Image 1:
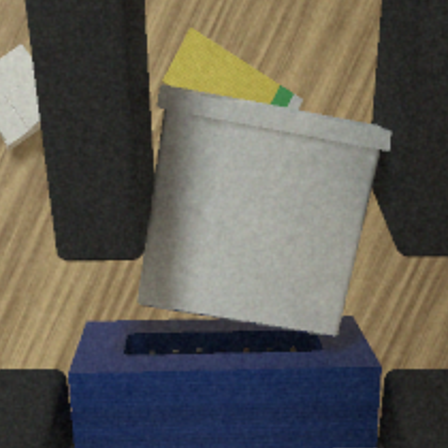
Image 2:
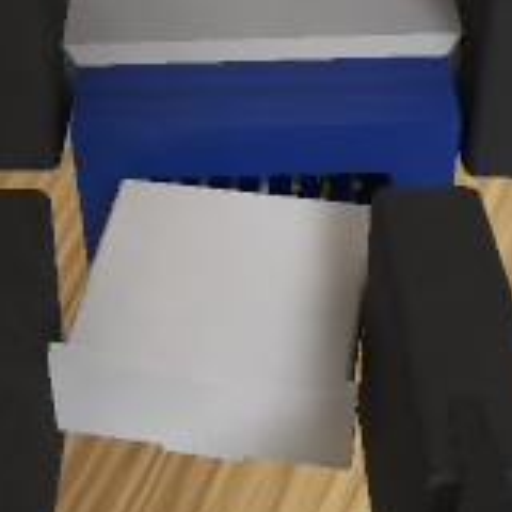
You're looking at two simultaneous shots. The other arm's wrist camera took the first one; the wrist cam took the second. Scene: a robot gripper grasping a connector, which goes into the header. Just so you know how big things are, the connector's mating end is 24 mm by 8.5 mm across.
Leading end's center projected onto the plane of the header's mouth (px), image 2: (246, 193)
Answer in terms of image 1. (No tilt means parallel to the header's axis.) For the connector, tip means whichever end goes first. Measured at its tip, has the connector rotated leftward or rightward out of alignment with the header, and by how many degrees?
Leftward, 11°
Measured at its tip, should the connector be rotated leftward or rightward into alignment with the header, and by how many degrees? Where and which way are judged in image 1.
Rightward, 11°
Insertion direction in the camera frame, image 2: [0.01, -0.70, 0.71]
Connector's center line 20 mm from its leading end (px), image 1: (268, 141)
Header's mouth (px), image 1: (222, 342)
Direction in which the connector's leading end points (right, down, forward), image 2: [0.20, -0.70, 0.69]
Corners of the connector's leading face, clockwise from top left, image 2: (121, 176), (378, 204), (372, 271), (126, 242)
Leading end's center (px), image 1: (237, 312)
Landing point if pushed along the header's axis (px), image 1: (237, 347)
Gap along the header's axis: 4.4 mm
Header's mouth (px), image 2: (265, 210)
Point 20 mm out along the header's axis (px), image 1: (220, 177)
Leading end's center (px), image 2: (247, 224)
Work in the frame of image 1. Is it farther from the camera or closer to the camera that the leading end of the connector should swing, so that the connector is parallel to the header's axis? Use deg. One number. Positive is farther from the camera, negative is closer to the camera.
1
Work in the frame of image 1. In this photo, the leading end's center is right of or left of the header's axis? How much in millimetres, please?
Right, 1.8 mm
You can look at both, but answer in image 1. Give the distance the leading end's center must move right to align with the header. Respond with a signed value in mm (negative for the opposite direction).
-1.8
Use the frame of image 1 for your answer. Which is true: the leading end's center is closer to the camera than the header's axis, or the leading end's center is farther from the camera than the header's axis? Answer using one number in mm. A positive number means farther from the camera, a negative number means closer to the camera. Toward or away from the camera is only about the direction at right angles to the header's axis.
-2.1
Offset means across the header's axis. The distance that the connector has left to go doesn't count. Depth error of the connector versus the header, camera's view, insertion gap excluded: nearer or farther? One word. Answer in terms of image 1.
nearer
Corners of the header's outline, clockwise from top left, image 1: (127, 333), (315, 329), (324, 351), (123, 355)
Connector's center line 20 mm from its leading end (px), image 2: (207, 382)
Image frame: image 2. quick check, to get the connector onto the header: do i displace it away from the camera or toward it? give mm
away from the camera, 2.2 mm
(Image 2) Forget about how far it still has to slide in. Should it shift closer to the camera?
No
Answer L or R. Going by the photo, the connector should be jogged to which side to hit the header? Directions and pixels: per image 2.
R
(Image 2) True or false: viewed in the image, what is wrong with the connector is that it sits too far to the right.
False
